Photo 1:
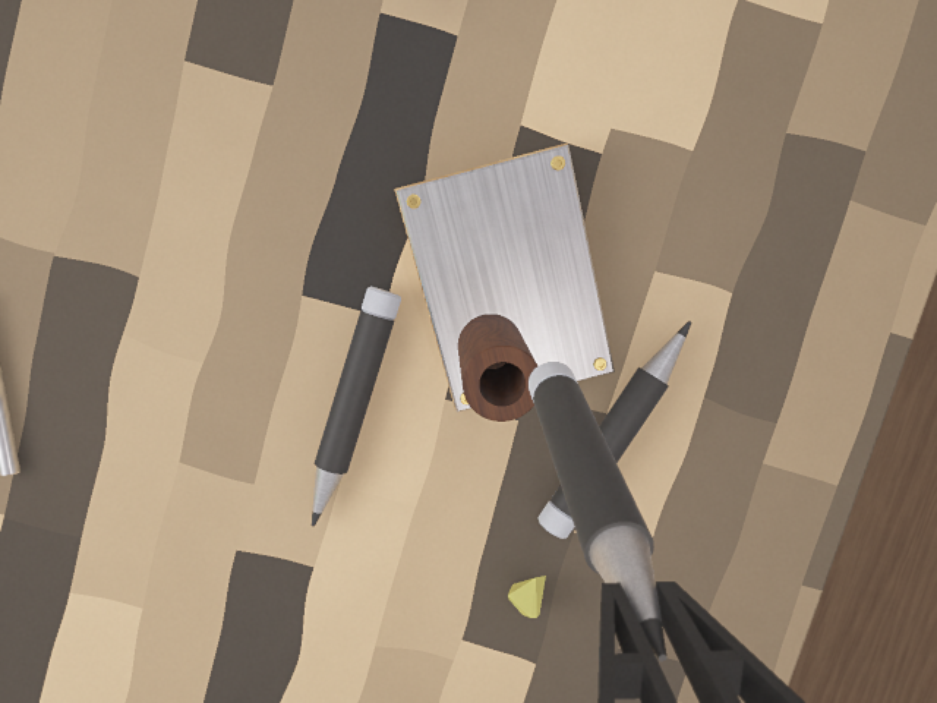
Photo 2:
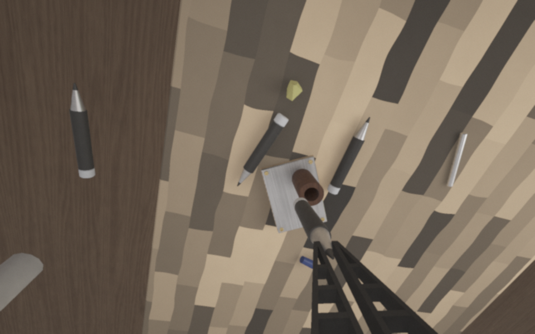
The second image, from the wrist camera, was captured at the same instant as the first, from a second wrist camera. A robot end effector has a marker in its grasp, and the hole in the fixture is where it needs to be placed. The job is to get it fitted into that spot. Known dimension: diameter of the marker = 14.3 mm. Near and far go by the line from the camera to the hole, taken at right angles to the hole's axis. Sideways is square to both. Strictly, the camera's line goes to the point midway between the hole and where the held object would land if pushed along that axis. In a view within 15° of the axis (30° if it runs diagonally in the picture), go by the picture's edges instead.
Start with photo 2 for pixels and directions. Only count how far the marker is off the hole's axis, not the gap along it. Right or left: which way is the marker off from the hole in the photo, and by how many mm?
Left, 14.4 mm
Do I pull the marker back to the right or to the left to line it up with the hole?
right
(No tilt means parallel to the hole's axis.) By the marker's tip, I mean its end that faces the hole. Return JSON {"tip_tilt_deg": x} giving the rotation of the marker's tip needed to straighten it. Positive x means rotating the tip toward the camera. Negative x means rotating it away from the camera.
{"tip_tilt_deg": 9.2}
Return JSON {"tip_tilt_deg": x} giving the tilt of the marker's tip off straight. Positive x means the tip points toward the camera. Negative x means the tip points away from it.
{"tip_tilt_deg": -9.2}
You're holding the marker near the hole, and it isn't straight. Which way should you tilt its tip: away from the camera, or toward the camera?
toward
